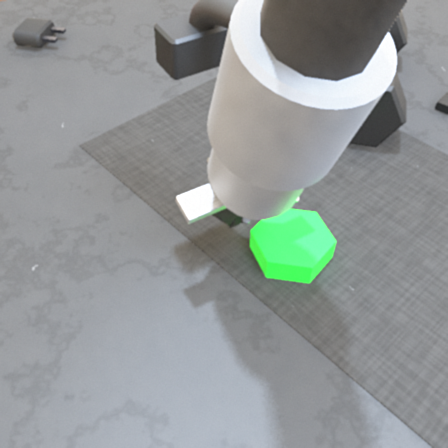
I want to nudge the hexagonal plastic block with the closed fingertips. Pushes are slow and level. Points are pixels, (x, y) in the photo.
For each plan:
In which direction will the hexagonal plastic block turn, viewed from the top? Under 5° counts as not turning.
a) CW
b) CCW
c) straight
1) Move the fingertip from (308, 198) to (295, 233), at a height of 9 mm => c
